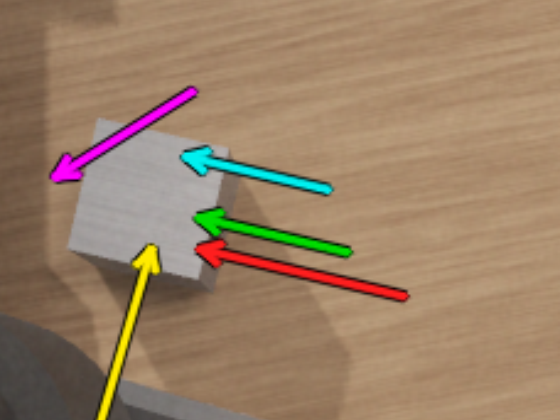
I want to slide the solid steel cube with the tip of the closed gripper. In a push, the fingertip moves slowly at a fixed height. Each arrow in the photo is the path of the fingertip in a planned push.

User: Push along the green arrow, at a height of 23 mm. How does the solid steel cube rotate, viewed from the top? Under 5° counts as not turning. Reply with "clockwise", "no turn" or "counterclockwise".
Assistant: no turn
